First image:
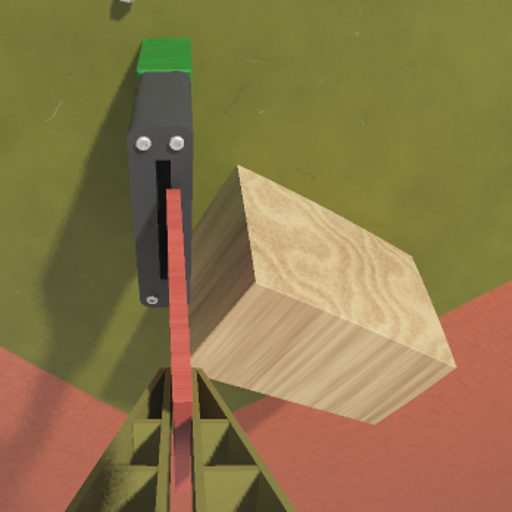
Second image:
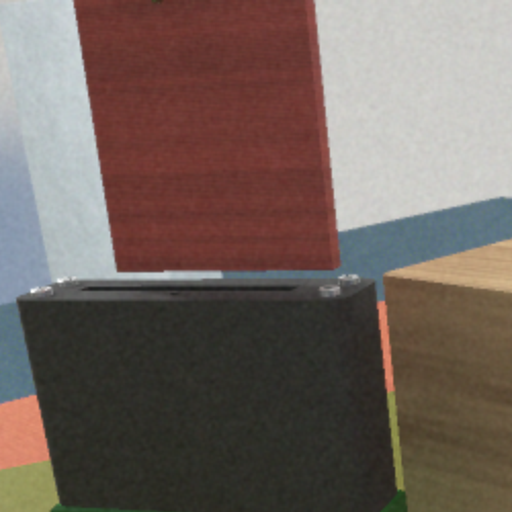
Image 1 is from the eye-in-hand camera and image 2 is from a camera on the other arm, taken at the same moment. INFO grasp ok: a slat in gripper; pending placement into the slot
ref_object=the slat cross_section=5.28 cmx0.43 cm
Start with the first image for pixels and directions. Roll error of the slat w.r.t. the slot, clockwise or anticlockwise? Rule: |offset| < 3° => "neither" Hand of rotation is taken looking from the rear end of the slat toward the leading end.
neither
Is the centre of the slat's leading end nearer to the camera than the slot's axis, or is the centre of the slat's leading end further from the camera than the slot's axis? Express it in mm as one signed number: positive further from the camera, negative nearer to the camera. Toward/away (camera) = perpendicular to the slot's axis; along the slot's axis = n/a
8.7
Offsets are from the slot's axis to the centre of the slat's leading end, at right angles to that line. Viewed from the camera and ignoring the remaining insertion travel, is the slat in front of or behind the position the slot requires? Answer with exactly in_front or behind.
behind
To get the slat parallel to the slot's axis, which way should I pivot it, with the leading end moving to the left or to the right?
right
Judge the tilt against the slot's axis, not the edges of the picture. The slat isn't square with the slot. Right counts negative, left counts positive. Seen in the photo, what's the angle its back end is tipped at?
-2°
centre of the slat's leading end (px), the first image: (173, 250)
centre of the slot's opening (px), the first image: (164, 225)
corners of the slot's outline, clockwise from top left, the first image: (155, 160), (170, 159), (172, 279), (160, 279)
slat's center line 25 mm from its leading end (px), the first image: (176, 301)
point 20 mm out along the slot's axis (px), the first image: (163, 263)
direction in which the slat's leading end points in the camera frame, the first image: [-0.04, -0.80, 0.60]
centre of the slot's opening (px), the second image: (186, 288)
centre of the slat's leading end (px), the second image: (226, 269)
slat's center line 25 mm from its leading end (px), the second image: (211, 152)
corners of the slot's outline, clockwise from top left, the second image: (76, 291), (88, 286), (301, 285), (291, 290)
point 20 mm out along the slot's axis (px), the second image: (171, 196)
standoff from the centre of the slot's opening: 3.4 mm
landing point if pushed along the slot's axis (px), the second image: (228, 285)
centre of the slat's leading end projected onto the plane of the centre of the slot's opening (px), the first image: (174, 244)
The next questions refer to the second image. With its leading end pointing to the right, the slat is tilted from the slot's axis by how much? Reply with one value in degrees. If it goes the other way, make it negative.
-1
